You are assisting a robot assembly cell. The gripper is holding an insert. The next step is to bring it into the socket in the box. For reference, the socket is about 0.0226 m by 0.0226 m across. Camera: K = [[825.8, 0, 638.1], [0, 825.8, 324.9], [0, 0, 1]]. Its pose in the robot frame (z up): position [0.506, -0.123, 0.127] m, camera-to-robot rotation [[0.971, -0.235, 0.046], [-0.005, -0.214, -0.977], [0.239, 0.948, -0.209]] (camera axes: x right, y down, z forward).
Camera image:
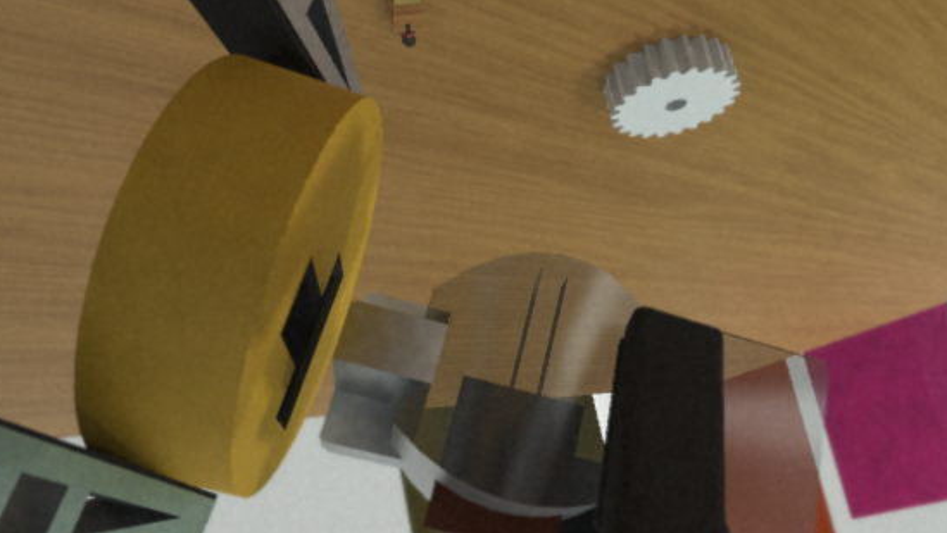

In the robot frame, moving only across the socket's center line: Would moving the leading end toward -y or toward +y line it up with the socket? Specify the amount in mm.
-y, 1 mm
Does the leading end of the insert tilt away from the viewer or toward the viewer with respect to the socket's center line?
toward
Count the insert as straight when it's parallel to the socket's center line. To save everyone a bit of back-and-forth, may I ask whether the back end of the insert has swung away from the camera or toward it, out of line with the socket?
Away
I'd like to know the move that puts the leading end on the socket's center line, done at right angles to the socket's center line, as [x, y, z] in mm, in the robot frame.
[0.9, -0.9, -2.3]
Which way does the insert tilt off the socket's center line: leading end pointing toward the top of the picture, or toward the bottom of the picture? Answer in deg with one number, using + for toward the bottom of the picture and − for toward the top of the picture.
1
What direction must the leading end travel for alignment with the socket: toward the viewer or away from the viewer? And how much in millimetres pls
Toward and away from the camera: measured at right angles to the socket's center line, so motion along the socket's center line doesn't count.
away, 1 mm
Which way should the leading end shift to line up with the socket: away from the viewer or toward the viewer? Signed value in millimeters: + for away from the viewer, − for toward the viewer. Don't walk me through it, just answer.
1
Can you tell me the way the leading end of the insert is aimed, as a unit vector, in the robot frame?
[-0.86, 0.28, -0.43]
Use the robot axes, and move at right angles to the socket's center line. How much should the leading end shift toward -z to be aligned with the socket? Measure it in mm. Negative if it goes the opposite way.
2
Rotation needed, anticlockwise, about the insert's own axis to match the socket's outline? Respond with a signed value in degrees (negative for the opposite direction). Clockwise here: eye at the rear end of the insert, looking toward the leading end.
2
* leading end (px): [343, 354]
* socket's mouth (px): [306, 325]
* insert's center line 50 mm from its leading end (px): [693, 444]
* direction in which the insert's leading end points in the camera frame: [-0.94, -0.27, -0.22]
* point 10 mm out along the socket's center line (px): [382, 346]
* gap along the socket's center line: 6 mm
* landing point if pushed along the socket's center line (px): [299, 342]
